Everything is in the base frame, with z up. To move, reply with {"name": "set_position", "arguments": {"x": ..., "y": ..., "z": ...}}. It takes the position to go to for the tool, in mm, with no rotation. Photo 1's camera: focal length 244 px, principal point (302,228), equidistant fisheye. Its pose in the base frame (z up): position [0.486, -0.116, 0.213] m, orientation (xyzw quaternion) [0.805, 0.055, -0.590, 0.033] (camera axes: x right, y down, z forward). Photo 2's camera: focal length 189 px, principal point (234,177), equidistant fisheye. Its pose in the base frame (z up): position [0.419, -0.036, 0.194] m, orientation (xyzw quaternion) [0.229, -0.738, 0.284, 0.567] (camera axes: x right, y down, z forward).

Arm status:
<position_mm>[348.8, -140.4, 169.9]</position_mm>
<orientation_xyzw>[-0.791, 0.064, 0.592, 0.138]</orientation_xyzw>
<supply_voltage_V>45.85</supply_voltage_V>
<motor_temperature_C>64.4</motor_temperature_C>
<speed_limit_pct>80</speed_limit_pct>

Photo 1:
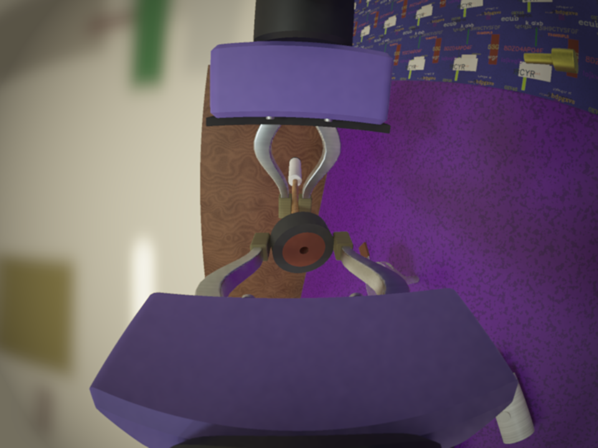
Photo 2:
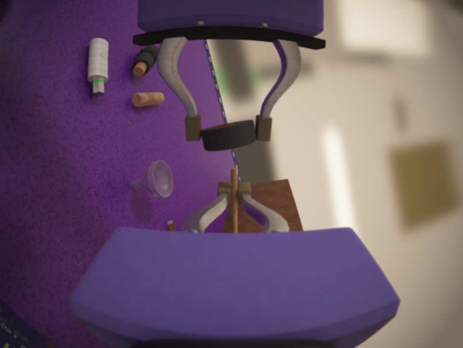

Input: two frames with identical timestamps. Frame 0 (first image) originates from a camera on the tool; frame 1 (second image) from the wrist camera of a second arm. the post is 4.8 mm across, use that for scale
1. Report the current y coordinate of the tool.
-140.4
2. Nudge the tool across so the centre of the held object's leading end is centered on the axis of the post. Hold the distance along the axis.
{"name": "set_position", "arguments": {"x": 349.2, "y": -138.5, "z": 172.7}}
